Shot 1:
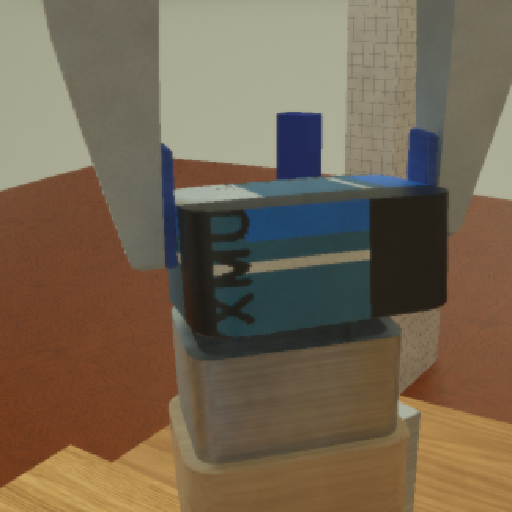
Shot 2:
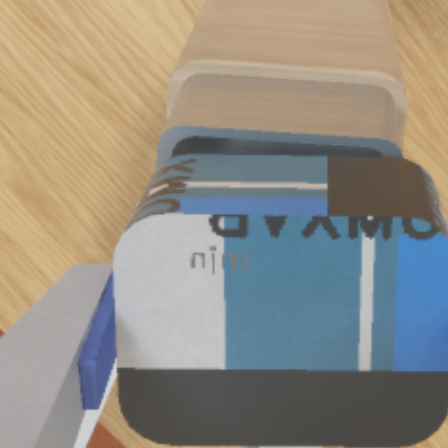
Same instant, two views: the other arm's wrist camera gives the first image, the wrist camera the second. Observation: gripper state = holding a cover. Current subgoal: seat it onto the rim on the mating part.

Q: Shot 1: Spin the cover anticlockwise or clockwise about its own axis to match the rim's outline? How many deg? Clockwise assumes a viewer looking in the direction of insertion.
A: Clockwise, 3.2°
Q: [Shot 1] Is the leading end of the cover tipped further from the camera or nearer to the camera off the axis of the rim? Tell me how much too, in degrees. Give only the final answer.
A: Nearer, 5.5°
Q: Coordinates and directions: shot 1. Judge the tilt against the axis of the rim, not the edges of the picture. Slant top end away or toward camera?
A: toward
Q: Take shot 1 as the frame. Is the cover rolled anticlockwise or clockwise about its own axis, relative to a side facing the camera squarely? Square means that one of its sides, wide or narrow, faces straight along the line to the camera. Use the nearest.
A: Anticlockwise
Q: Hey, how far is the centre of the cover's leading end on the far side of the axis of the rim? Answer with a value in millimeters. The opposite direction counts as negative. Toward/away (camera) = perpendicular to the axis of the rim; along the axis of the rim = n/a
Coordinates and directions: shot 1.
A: -4.2
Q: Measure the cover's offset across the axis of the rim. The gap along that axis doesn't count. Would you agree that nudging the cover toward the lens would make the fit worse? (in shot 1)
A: Yes
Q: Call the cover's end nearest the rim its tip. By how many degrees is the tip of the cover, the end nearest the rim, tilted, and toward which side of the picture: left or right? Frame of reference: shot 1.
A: 1.8° to the right
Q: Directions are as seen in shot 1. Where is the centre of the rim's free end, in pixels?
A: [282, 318]
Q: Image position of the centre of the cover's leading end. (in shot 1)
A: [304, 298]
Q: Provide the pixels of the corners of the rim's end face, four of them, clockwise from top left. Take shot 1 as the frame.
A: [168, 304], [354, 283], [409, 335], [190, 363]
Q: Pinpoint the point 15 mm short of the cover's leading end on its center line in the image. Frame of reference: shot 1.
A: [301, 222]
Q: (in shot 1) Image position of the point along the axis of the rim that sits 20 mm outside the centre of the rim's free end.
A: [280, 223]
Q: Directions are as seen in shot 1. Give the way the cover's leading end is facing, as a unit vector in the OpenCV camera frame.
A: [0.02, 0.94, 0.34]
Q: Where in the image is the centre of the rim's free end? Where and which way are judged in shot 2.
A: [277, 211]
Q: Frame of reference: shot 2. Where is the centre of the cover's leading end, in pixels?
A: [291, 258]
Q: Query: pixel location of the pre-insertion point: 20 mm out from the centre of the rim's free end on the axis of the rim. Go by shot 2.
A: [269, 284]
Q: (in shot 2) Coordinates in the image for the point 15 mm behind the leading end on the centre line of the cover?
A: [287, 309]
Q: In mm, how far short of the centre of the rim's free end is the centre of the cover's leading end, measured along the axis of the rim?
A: 6.0 mm
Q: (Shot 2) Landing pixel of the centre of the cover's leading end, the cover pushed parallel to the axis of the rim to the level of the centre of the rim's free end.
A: [293, 237]
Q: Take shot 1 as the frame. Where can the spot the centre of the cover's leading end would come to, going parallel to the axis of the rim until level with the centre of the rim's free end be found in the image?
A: [304, 326]
